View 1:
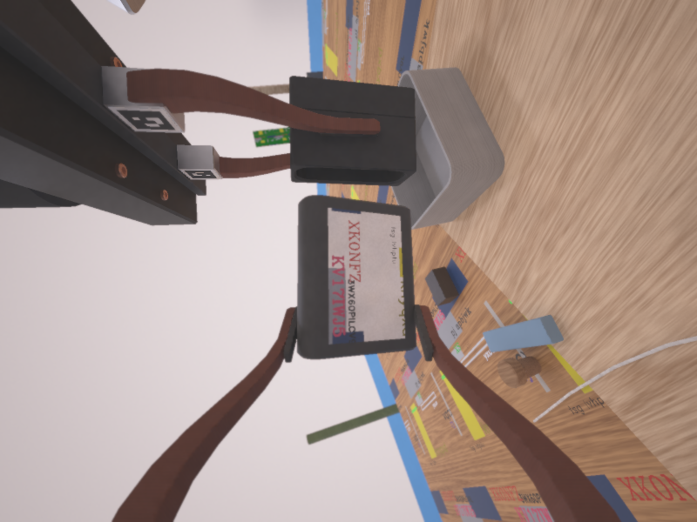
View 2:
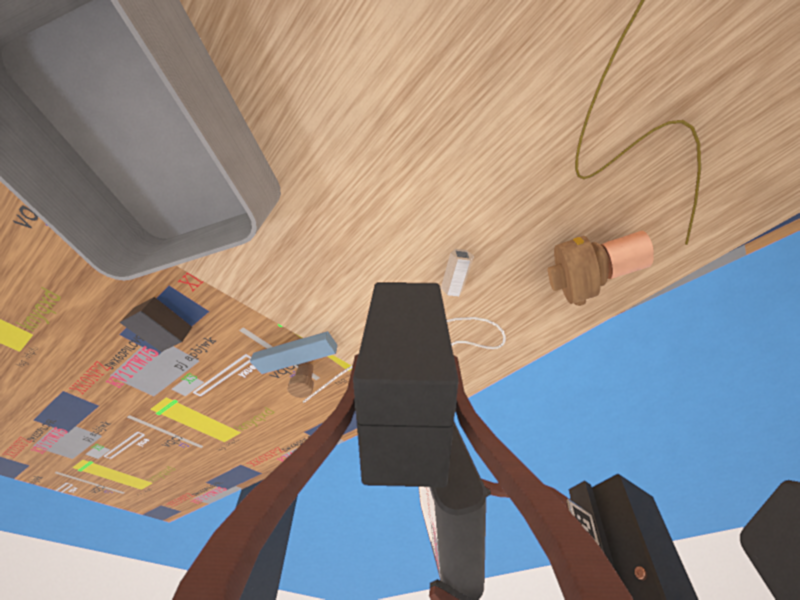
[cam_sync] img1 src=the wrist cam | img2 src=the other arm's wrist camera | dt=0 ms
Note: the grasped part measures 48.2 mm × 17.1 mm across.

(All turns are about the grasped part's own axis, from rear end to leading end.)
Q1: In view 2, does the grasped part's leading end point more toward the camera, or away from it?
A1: toward
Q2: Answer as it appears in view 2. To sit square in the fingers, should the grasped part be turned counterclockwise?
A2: no
